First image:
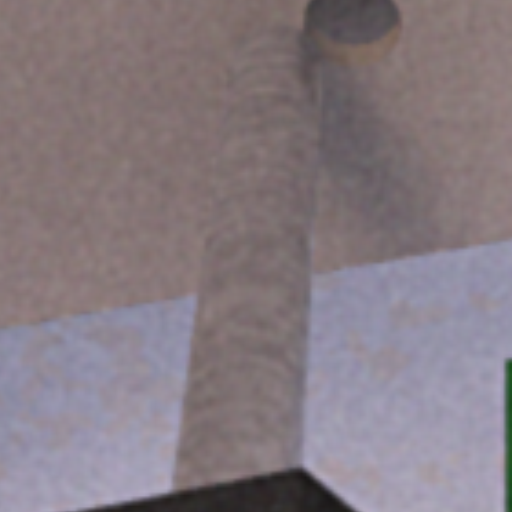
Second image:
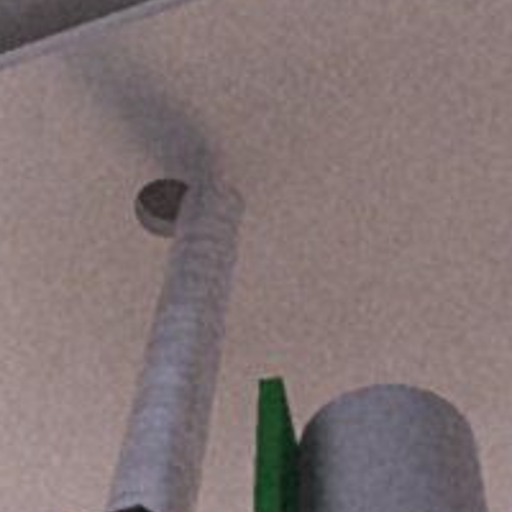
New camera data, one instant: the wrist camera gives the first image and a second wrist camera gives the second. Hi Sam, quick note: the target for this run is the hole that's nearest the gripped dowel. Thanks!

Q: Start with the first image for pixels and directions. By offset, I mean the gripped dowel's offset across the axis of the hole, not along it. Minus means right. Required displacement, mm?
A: -3.7 mm

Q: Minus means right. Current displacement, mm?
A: 3.7 mm

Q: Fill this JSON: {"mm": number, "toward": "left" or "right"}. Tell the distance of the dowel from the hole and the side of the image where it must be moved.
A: {"mm": 3.7, "toward": "right"}

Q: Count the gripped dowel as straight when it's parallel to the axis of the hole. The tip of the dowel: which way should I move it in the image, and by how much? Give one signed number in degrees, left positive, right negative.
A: -2°

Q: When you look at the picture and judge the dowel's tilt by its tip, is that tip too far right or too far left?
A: The tip is too far left.

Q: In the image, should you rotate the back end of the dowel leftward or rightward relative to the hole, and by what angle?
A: Leftward, 2°

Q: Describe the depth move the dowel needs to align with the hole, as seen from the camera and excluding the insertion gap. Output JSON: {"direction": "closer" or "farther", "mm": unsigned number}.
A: {"direction": "closer", "mm": 1.5}

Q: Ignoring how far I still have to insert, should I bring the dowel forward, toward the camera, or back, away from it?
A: I should bring it forward.

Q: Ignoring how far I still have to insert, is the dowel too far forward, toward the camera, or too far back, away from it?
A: It's too far back.
